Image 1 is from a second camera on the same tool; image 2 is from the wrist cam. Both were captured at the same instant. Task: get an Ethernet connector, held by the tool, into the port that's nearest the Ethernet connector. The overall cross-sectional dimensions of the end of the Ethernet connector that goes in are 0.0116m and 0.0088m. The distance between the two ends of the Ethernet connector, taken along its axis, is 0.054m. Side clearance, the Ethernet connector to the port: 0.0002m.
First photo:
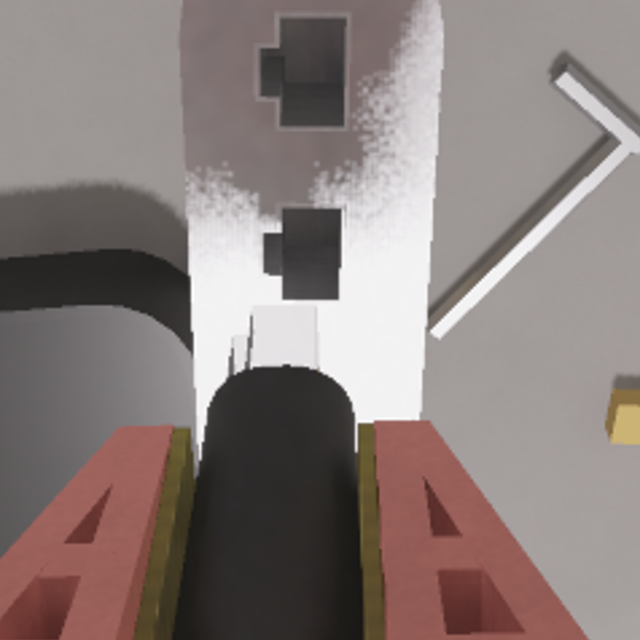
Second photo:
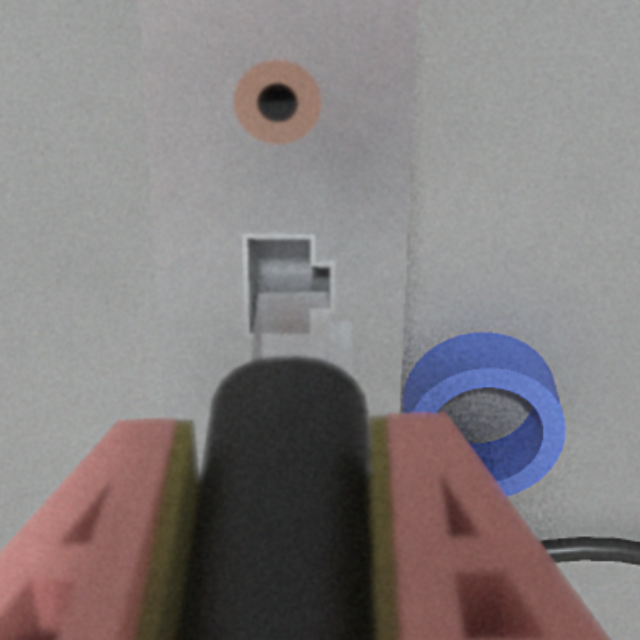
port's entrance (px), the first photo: (311, 254)
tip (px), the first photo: (286, 352)
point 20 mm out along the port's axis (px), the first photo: (308, 340)
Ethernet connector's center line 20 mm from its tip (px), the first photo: (280, 463)
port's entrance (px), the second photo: (279, 286)
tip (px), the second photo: (295, 343)
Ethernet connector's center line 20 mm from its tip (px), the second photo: (288, 461)
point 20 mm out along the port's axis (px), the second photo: (271, 382)
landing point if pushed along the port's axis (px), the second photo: (300, 263)
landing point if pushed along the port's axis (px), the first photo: (291, 277)
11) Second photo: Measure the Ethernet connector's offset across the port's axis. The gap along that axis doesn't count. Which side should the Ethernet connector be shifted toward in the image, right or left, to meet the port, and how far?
Left, 2.1 mm
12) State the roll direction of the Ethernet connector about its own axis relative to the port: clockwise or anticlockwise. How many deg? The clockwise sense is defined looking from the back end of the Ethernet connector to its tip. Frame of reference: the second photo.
2 degrees anticlockwise
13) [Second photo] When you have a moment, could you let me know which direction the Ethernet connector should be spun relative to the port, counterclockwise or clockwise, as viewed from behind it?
Clockwise
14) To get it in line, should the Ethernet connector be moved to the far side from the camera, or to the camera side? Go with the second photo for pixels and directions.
To the far side from the camera, 3.1 mm.
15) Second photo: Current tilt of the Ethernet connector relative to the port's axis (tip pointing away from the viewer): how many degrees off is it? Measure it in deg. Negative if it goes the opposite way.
0
